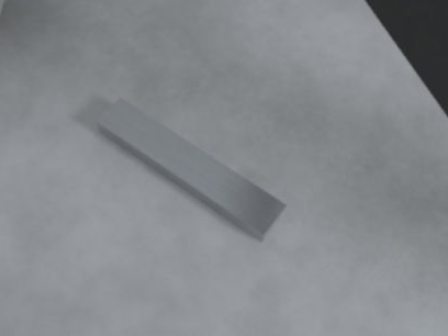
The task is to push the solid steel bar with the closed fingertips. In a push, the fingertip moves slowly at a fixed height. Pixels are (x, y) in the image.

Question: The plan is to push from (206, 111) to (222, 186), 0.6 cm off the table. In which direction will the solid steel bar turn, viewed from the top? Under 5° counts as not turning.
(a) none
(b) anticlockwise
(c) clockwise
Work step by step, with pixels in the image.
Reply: In the image, it goes mostly down.
The center of mass is at (187, 166).
The push's line passes right of the center of mass.
Pushing down, right of the center of mass, turns it clockwise.
Answer: c
